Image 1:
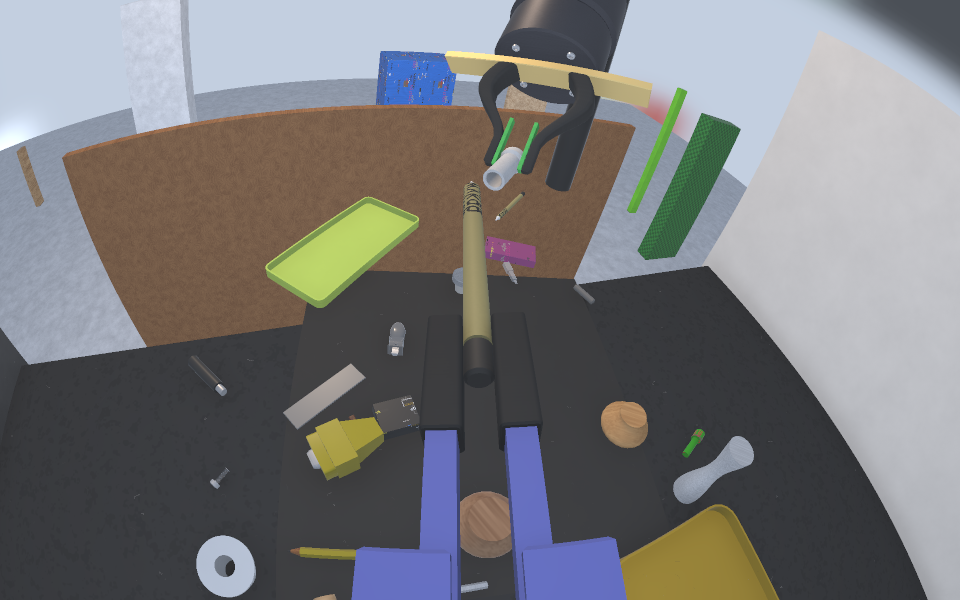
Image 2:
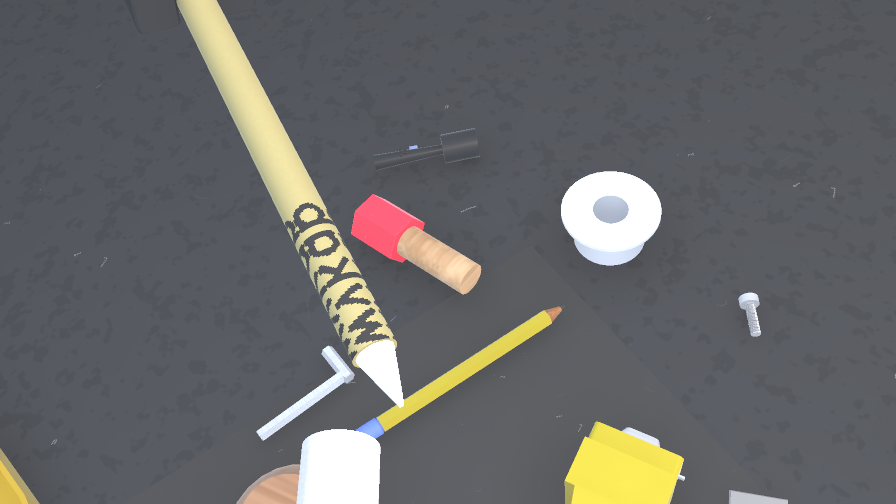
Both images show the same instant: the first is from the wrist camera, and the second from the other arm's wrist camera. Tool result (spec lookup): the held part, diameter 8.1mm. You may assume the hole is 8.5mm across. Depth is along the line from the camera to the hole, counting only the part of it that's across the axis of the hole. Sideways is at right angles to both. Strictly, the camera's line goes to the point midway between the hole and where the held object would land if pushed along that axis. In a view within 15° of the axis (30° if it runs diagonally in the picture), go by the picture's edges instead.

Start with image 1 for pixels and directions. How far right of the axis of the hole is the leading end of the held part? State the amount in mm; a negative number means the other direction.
-7.4

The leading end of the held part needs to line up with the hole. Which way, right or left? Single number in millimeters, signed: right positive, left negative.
7.4

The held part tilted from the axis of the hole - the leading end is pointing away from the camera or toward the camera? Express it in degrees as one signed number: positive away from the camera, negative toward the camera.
20.3
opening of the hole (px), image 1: (493, 180)
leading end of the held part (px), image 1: (471, 181)
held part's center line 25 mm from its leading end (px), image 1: (472, 203)
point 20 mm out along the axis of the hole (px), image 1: (477, 197)
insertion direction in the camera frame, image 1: [0.41, -0.63, 0.66]
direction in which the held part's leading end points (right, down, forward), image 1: [-0.03, -0.64, 0.77]
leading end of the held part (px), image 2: (401, 405)
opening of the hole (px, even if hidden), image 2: (341, 447)
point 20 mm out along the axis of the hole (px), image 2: (348, 337)
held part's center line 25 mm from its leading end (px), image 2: (340, 284)
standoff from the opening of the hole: 7.0 mm
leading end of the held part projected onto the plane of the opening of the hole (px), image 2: (401, 446)
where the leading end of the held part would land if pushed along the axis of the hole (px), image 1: (477, 176)
